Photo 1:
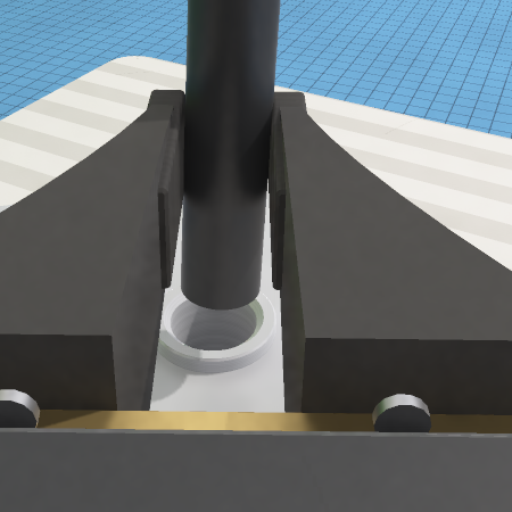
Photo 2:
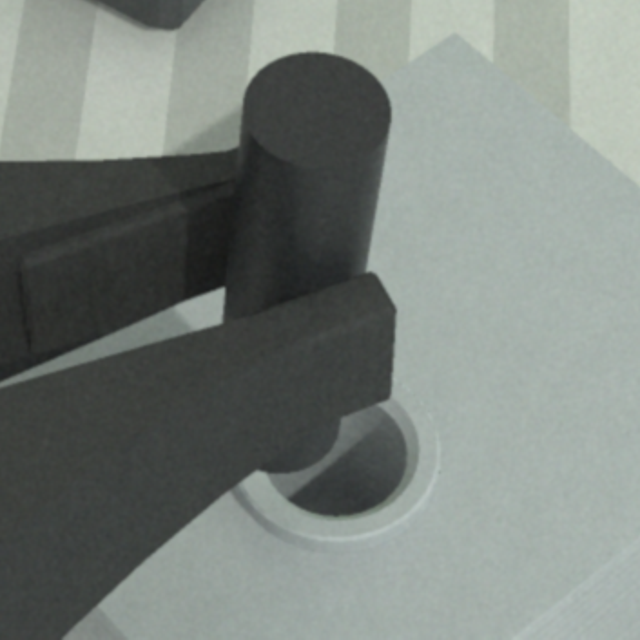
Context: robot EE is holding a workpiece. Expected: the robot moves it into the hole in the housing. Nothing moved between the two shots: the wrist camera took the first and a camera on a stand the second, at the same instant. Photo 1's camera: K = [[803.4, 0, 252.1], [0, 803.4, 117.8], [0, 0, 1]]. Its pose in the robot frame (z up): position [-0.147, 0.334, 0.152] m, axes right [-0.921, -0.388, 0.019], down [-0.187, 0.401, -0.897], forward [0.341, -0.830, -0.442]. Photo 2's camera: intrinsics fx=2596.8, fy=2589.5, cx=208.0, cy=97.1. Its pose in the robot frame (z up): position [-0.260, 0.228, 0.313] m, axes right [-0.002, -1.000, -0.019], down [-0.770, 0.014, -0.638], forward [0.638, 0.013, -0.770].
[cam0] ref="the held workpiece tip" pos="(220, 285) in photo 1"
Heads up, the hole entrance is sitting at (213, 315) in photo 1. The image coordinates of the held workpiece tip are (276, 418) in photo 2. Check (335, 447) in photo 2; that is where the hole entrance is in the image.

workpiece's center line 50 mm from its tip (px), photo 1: (232, 26)
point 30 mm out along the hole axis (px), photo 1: (213, 188)
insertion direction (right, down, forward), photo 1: [-0.02, 0.90, 0.44]
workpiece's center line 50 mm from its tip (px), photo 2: (311, 155)
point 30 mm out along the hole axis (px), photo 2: (340, 305)
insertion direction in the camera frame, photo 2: [0.02, 0.64, 0.77]
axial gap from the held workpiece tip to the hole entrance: 14.2 mm
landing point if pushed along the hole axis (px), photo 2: (276, 482)
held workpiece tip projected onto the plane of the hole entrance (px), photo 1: (220, 344)
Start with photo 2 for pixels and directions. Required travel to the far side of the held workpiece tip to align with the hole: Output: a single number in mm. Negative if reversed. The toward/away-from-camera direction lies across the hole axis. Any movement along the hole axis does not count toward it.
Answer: 5.2
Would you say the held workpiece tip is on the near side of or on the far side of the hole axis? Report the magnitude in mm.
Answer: near side, 5.2 mm
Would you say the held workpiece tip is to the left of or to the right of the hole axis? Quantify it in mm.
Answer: left, 7.0 mm
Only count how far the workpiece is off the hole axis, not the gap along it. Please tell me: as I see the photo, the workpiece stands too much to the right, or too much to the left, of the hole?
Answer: Too much to the left
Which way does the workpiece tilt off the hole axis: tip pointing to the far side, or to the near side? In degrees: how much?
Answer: far side, 1°
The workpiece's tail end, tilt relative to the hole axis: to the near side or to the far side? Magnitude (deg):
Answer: near side, 1°
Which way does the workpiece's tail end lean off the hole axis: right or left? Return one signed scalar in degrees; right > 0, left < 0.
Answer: 4
